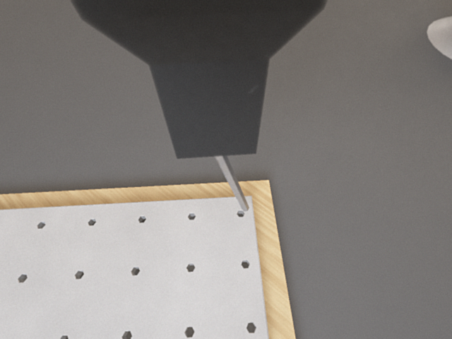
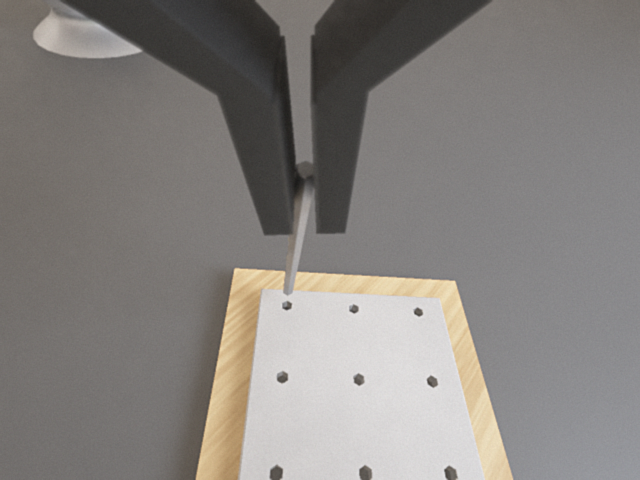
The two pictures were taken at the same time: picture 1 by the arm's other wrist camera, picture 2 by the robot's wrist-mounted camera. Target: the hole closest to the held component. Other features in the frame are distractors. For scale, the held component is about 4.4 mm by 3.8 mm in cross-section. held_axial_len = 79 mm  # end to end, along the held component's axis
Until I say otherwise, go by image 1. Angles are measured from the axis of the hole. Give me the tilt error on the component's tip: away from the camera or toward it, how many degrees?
Away from the camera, 4°
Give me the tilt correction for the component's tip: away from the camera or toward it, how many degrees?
Toward the camera, 4°
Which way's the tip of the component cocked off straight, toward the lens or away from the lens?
Away
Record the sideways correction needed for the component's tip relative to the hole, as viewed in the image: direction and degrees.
Left, 12°
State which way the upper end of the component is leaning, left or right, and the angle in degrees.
Left, 12 degrees
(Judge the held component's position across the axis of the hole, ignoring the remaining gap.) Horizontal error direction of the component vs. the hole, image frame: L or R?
R
